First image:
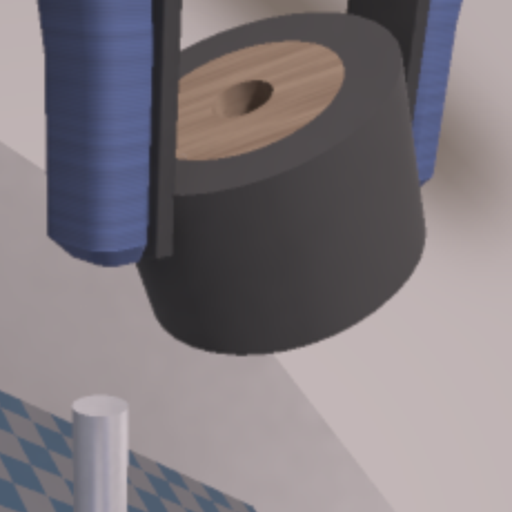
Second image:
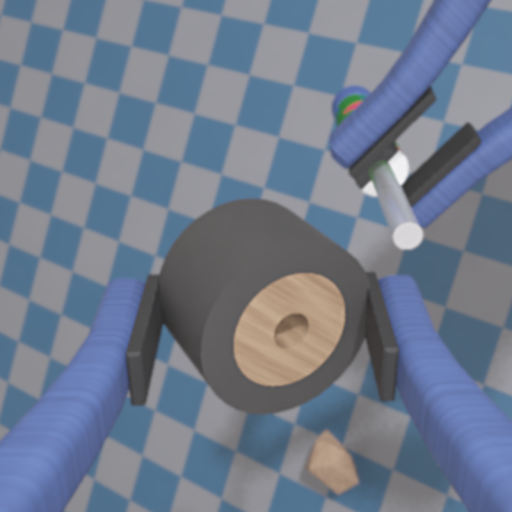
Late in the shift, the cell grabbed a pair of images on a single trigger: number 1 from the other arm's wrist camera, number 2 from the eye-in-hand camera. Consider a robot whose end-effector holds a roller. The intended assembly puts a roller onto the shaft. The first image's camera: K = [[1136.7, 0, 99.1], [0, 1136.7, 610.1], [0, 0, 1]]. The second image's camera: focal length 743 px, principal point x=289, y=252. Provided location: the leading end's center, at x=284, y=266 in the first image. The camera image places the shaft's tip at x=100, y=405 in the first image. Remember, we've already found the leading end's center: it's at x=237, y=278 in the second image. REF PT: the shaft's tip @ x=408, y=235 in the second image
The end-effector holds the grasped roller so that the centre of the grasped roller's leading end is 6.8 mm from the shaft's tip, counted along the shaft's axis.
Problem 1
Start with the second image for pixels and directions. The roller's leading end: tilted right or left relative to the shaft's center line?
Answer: Left
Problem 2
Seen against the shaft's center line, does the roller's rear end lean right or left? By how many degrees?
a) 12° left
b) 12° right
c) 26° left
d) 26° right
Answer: d
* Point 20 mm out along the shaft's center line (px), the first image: x=100, y=193
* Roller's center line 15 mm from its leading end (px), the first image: x=254, y=147
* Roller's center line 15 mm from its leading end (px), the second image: x=275, y=315
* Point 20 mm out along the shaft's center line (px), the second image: x=429, y=287
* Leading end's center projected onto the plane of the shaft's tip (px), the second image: x=238, y=261
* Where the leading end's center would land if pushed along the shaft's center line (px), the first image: x=279, y=324
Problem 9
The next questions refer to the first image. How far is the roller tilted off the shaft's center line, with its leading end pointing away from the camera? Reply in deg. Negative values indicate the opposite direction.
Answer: 20
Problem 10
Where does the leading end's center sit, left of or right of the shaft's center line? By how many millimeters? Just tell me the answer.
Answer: 18.6 mm right
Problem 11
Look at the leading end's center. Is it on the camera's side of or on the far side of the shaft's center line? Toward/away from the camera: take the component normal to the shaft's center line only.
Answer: Far side
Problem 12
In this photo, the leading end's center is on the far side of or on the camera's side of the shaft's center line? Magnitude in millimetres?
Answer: 26.7 mm to the far side
